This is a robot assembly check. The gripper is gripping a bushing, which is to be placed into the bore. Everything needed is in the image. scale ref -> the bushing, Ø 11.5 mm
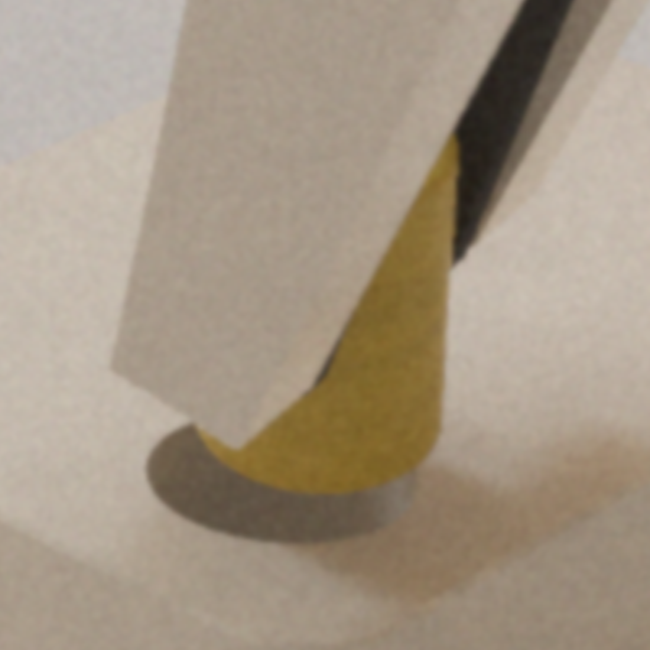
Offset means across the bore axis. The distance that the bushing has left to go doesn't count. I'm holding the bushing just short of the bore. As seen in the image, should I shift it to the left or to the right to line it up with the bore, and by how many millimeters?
To the left, 2 mm

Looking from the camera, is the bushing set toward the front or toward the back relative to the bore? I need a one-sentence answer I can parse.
It is set toward the front.

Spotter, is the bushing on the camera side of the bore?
Yes

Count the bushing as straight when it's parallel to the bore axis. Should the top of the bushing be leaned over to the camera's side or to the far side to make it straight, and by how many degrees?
To the far side, 11 degrees.

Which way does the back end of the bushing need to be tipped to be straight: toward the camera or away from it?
The back end needs to be tipped away from the camera.

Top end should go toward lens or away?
away
